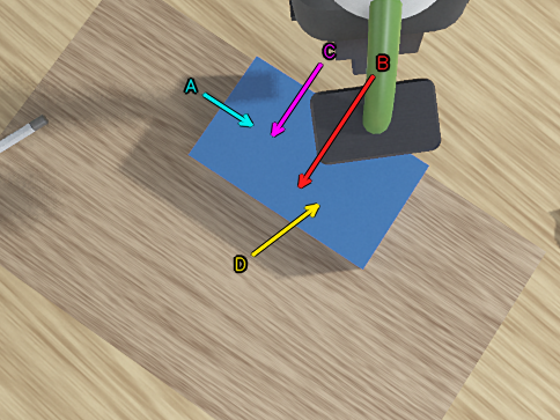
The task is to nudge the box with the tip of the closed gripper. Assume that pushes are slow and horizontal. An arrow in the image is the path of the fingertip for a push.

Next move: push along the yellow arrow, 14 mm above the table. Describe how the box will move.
It slides, and turns counterclockwise by about 25° (seen from above).
